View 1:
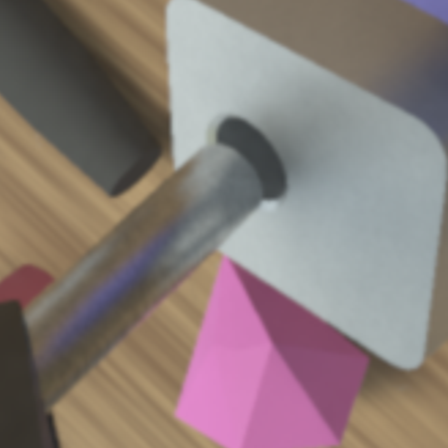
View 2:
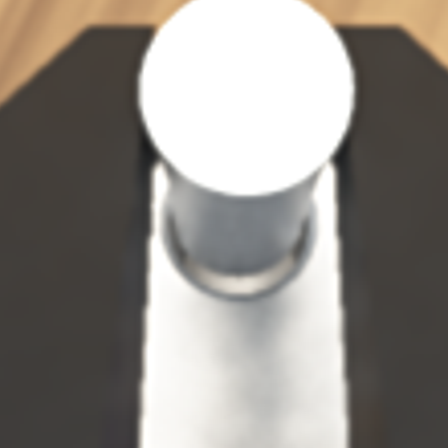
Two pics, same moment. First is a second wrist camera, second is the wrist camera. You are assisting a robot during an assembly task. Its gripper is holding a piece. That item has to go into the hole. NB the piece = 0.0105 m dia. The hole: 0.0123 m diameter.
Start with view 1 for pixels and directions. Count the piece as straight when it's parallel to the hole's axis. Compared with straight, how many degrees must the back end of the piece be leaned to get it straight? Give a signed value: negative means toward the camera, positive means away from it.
+7°

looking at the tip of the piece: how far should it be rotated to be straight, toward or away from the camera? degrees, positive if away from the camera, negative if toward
-7°

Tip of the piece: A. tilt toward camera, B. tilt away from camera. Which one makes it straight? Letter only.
A

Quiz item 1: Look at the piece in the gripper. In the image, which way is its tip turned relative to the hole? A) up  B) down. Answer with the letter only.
A

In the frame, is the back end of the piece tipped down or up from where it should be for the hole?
down
